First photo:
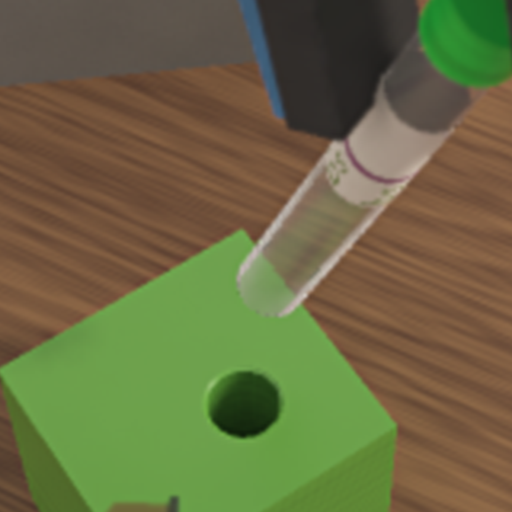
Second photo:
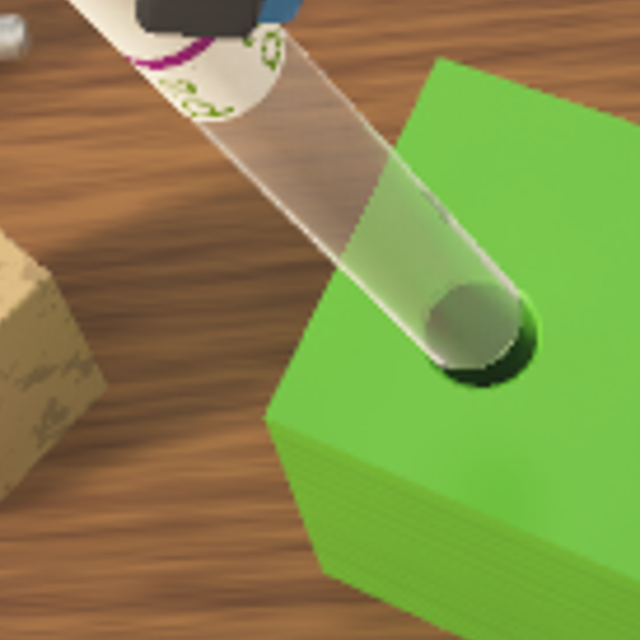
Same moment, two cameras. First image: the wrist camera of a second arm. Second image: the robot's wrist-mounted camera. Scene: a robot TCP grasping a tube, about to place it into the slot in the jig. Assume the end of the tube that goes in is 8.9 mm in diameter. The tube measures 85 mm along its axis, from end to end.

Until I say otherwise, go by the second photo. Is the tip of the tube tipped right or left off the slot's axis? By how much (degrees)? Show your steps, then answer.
Tip at (473, 321)
30 mm back along its center line: (306, 146)
If it were straight, that would be at (443, 142)
The difference has a component of 136.9 px left
At about 14.23 px/mm, that's 136.9 / 14.23 = 9.6 mm
Its back end leans asin(9.6 / 30) = 19° that way, so its tip points right
Answer: 19° right

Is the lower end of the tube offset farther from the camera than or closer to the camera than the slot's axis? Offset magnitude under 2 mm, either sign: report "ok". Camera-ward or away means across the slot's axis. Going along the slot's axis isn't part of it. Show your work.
The second photo: tip at (473, 321), slot at (480, 331)
The first photo: tip at (268, 286), slot at (243, 402)
Let g be the gap along the axis, d the offset away from the second photo's camera, and s the offset to the right in the second photo
s ≈ -0.5 mm
In the second photo it looks 0.8 mm out along the axis: 0.4 g + 0.91 d = 0.8
In the first photo it looks 14.6 mm out along the axis: 0.45 g - 0.79 d + 0.42 s = 14.6
Solving: g = 19.4 mm, d = -7.7 mm
Answer: closer

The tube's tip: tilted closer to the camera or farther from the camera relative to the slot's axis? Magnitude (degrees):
4° closer

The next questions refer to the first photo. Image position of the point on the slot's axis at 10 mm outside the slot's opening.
(241, 367)

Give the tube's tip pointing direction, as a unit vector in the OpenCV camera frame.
[-0.27, 0.36, 0.89]

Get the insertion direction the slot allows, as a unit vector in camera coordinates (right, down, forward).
[-0.01, 0.56, 0.83]

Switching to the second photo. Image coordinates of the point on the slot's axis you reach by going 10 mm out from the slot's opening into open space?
(472, 283)

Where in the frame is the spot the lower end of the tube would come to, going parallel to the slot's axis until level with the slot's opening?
(488, 414)

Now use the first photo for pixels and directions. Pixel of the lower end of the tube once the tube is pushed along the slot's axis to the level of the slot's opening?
(270, 357)

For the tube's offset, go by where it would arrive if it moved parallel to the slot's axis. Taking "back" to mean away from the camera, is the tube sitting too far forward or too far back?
too far back

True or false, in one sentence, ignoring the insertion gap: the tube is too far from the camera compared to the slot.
True, it is too far from the camera.
